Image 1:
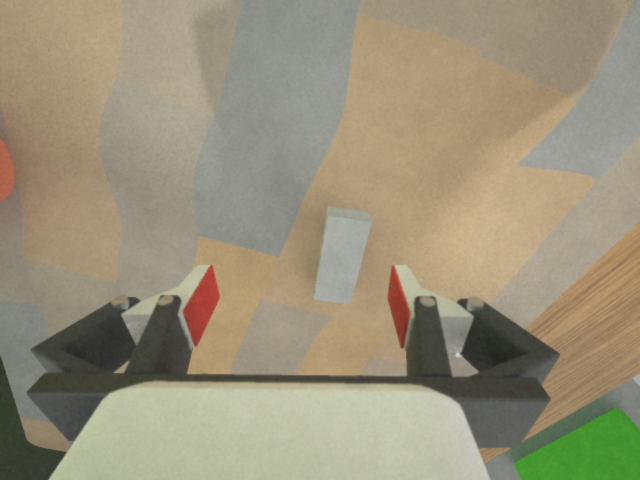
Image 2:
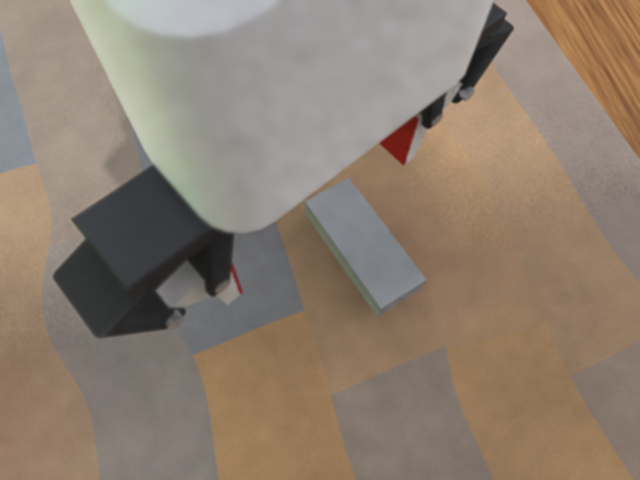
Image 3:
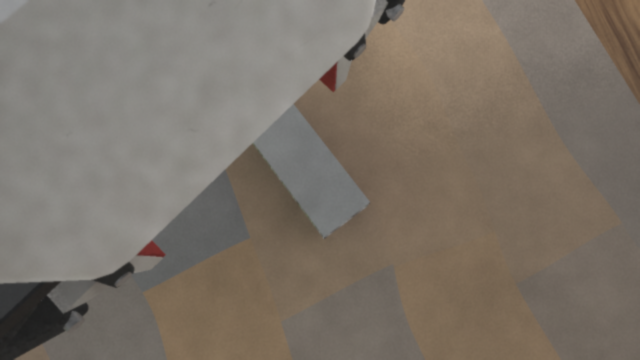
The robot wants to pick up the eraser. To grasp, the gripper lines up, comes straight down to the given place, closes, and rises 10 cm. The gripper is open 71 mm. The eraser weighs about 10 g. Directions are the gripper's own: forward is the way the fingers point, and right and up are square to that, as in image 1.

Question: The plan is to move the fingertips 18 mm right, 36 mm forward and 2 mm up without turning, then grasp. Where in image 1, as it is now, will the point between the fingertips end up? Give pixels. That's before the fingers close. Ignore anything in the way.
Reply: [343, 234]

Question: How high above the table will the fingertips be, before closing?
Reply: 5 mm

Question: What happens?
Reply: It's held firmly, and lifts cleanly.

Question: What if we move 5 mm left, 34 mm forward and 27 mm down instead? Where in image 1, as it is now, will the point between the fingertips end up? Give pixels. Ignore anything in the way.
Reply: [300, 280]

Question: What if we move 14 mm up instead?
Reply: [300, 252]
